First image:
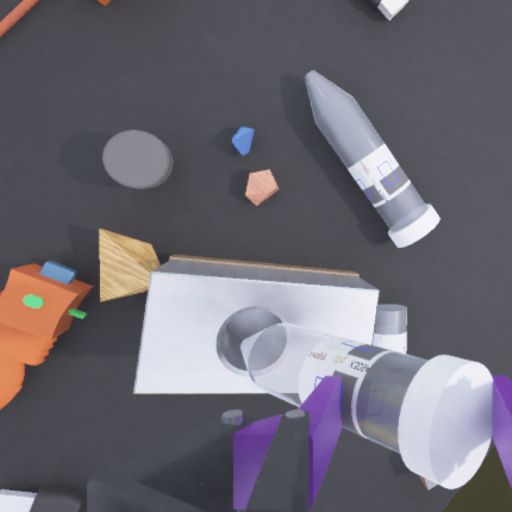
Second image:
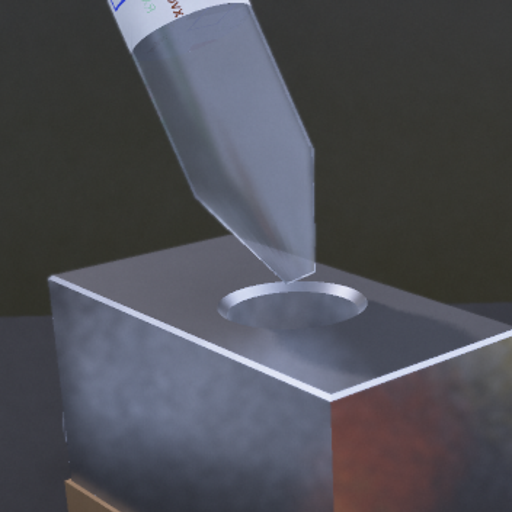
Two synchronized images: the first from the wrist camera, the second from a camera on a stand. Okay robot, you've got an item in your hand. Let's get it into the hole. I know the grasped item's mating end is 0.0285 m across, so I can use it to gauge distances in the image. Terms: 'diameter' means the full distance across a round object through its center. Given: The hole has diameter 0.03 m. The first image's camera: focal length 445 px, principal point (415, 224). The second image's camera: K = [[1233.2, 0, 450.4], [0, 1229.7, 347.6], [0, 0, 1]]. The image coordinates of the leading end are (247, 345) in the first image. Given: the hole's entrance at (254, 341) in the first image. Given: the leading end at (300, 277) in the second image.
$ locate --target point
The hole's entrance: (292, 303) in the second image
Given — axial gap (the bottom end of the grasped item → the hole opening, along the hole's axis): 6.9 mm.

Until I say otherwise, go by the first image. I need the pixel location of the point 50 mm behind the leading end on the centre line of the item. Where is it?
(314, 369)
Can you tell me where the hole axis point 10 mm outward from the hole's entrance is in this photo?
(254, 347)
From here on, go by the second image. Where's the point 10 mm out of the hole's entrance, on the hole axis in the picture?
(291, 261)
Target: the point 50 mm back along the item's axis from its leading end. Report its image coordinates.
(210, 72)
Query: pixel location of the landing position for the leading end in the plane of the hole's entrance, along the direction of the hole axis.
(301, 306)
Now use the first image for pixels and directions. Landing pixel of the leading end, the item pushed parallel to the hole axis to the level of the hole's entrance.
(247, 341)
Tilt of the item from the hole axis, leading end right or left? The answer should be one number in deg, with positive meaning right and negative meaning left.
-29.8
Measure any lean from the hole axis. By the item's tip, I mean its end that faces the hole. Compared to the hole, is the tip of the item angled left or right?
Left.
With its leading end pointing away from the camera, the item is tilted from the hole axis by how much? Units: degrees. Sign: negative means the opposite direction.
+1.4
